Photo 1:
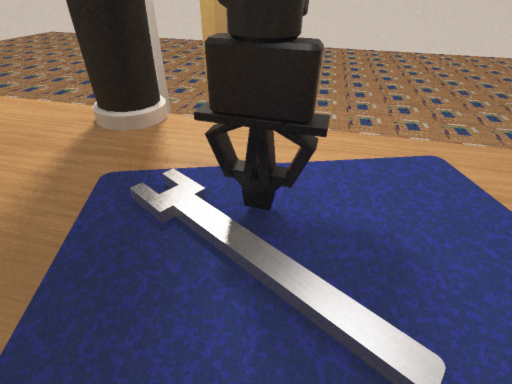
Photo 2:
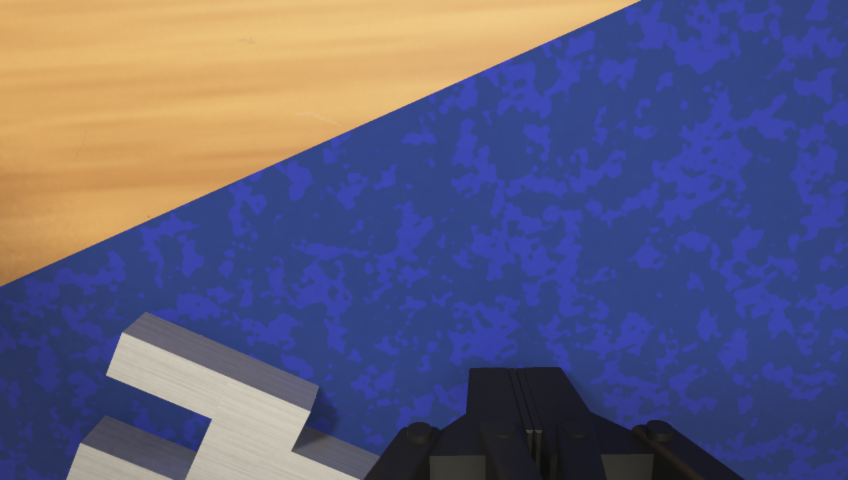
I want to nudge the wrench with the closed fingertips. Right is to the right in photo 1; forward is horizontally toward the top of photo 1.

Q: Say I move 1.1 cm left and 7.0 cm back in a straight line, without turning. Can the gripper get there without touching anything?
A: No
